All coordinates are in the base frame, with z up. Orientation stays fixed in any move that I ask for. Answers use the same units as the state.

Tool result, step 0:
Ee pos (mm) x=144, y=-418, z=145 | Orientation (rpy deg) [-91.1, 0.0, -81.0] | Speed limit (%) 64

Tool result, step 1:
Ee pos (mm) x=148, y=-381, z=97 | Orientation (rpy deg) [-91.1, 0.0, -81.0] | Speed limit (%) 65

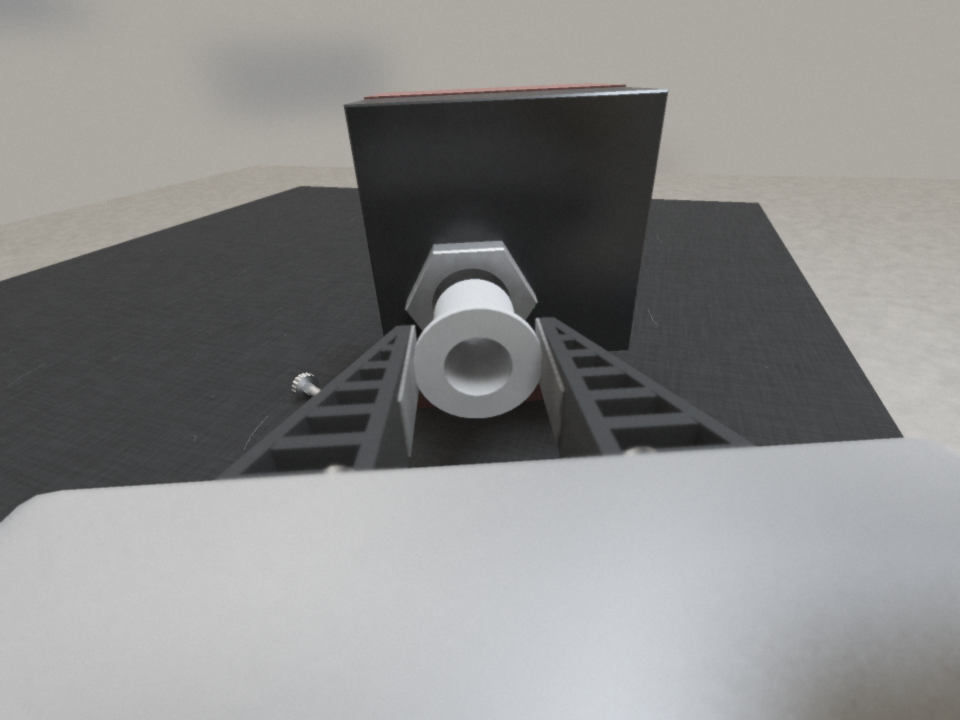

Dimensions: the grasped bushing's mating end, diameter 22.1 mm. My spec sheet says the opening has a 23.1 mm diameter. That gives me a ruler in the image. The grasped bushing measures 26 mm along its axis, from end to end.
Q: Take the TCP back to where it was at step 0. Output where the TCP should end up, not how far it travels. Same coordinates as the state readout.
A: x=144, y=-418, z=145

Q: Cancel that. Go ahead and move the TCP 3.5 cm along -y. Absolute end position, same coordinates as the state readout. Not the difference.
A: x=148, y=-416, z=97
